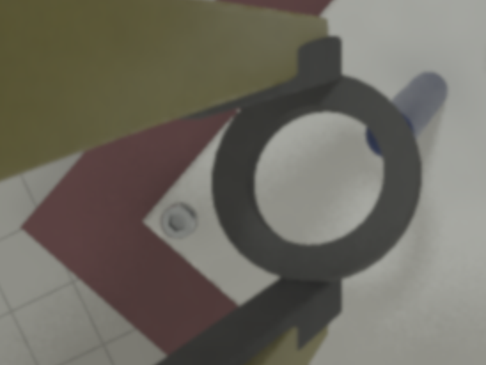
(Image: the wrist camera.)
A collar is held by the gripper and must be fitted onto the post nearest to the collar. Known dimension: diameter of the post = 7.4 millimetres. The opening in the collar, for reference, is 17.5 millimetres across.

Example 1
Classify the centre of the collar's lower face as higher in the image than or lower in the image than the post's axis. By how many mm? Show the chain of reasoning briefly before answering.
Leading end at (321, 179), post at (388, 135)
Gap along the axis ≈ 21.2 mm
Pushed straight on, it lands at (351, 149)
Its miss has a component of 14.7 px down in the image
Scale that way ≈ 6.72 px/mm
Offset = 14.7 / 6.72 = 2.2 mm
Answer: Lower, 2.2 mm

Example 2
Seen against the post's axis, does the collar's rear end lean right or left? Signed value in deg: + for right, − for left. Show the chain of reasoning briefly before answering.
Leading end at (321, 179)
10 mm back along its center line: (304, 166)
If it were straight, that would be at (304, 195)
The difference has a component of 1.3 px left
At about 8.17 px/mm, that's 1.3 / 8.17 = 0.2 mm
Its rear end leans asin(0.2 / 10) = 1° that way, so its leading end points right
Answer: -1

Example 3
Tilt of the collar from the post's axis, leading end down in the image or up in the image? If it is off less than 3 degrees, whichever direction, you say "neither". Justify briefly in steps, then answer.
Leading end at (321, 179)
10 mm back along its center line: (304, 166)
If it were straight, that would be at (304, 195)
The difference has a component of 28.7 px up in the image
At about 8.17 px/mm, that's 28.7 / 8.17 = 3.5 mm
Its rear end leans asin(3.5 / 10) = 20° that way, so its leading end points down in the image
Answer: Down
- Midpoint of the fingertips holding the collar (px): (315, 174)
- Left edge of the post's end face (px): (368, 135)
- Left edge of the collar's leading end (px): (222, 178)
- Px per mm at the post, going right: 6.7
